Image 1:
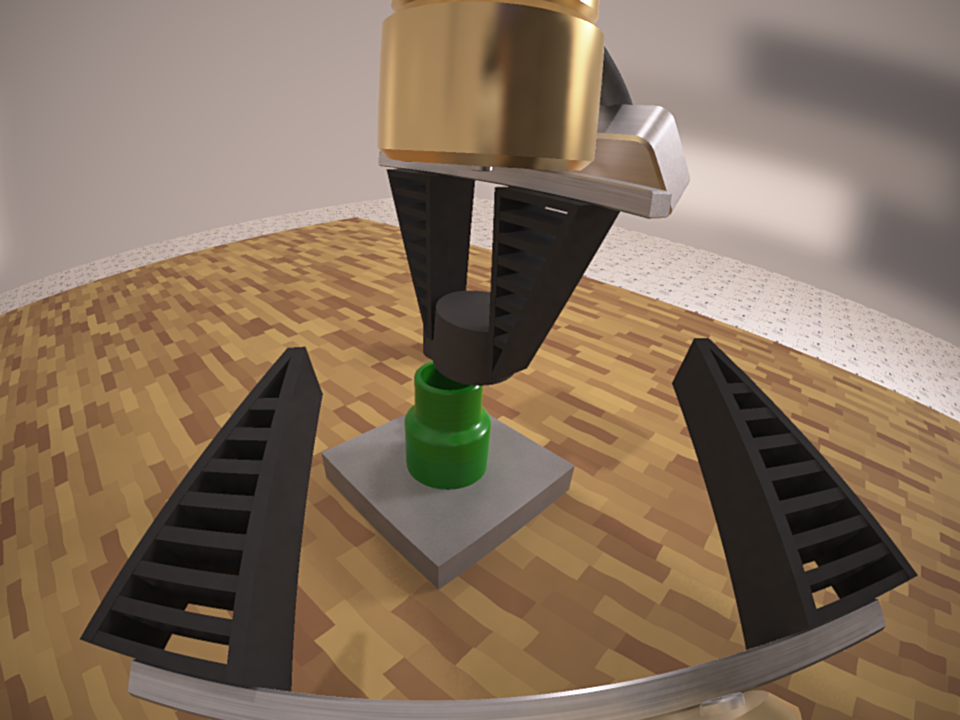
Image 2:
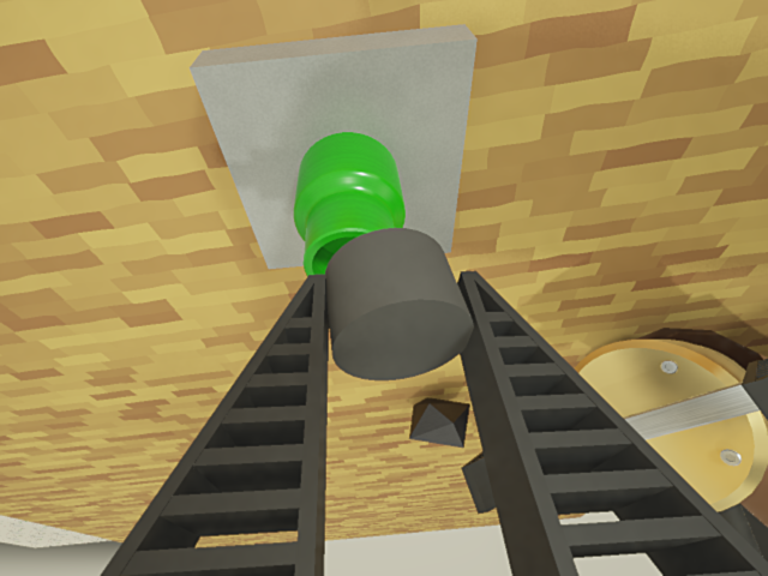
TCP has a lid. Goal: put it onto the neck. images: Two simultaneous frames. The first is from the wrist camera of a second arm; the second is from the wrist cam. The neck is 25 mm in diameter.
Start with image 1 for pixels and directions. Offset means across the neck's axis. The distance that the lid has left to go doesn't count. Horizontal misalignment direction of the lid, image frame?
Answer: right
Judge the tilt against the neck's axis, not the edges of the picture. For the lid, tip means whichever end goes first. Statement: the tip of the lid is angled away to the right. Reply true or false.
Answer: false
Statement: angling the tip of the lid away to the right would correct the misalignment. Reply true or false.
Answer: true
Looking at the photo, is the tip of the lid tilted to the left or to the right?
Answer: To the left.
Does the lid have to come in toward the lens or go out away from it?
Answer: out
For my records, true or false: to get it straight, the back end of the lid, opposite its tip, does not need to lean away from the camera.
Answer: False
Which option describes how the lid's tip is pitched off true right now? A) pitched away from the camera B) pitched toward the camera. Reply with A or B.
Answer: A
